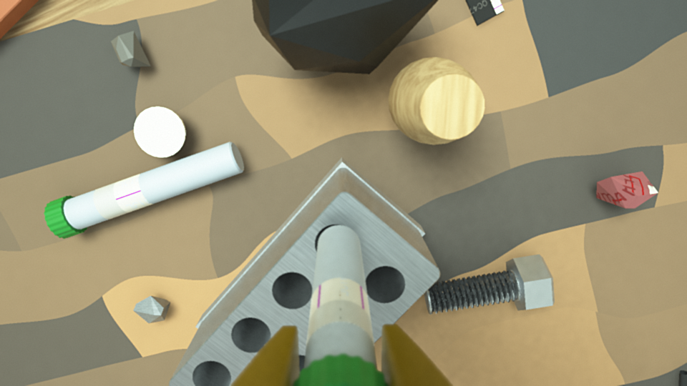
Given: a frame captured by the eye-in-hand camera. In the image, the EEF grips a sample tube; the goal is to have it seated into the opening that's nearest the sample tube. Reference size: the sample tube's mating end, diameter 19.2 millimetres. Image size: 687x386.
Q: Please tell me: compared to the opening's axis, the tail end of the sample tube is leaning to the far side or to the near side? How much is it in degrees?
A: 0°

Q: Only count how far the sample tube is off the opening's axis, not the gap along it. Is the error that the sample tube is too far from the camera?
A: No

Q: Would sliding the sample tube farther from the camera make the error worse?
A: No

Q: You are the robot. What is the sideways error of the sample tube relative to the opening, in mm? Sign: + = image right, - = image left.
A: +1.6 mm

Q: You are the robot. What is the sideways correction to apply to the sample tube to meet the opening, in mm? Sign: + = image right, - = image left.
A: -1.6 mm
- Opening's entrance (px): (335, 244)
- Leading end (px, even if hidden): (338, 244)
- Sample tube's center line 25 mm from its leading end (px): (339, 266)
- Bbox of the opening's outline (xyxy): [314, 224, 356, 263]
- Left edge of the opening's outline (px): (314, 244)
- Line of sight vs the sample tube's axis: 20°
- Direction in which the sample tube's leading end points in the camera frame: [-0.01, -0.24, 0.97]
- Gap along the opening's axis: 10.5 mm
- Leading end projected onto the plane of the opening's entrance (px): (338, 237)
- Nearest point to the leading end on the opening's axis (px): (335, 252)
